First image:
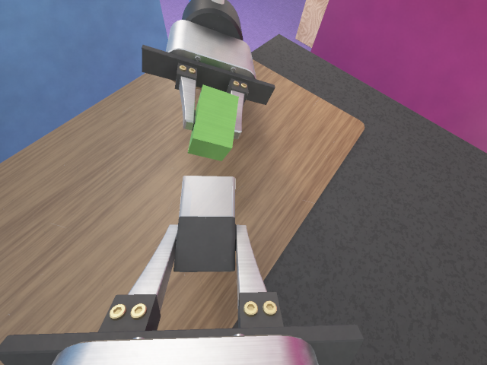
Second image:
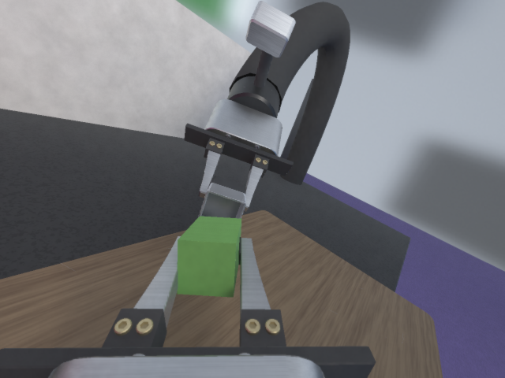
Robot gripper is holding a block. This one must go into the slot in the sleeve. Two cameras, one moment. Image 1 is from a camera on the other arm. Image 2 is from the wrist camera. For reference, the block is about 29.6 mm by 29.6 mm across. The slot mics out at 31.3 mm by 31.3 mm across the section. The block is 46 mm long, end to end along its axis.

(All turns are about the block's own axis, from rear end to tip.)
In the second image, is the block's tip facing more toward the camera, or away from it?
Away
